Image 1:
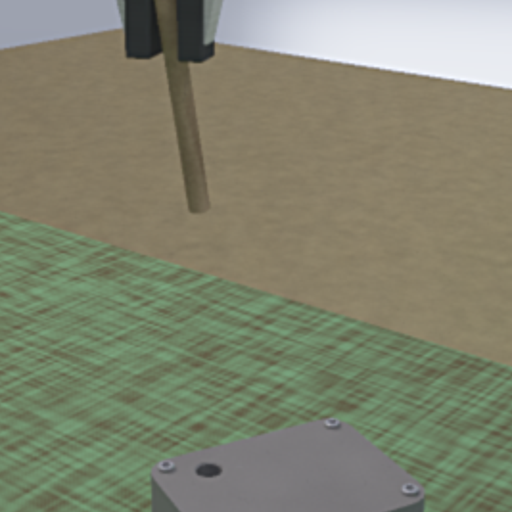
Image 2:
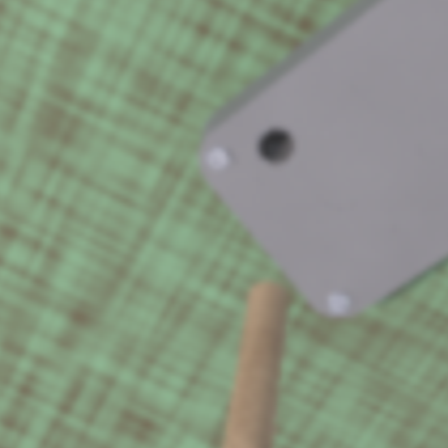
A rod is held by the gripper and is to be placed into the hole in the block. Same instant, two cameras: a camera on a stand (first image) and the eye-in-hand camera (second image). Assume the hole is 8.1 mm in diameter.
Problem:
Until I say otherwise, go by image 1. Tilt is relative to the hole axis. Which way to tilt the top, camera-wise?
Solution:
Away from the camera.
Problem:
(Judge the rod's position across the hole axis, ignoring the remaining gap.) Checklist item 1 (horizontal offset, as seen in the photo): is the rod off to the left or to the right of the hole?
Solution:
Left
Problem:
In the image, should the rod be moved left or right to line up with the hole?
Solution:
Right
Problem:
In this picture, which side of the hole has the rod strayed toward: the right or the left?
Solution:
It has strayed toward the left.
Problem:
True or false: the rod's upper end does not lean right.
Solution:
true
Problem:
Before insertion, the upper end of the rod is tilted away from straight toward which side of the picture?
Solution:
Left
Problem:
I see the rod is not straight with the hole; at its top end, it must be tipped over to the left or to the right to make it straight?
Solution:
It must be tipped to the right.
